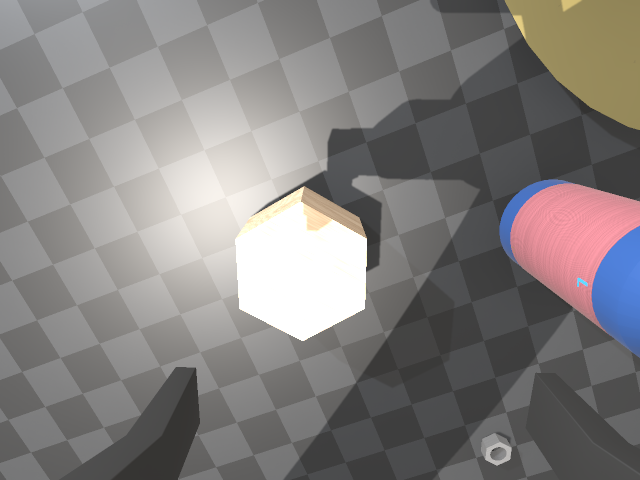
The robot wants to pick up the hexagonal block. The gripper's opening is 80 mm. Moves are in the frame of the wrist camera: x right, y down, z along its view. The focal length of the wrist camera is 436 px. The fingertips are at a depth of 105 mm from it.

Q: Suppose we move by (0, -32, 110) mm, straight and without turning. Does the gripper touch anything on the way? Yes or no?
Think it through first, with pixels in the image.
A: Path of the gripper's tip: (364, 398) to (342, 252)
Height above the table: 149 mm to 35 mm
After 107 mm, a finger hits the hexagonal block at (248, 271).
Answer: Yes
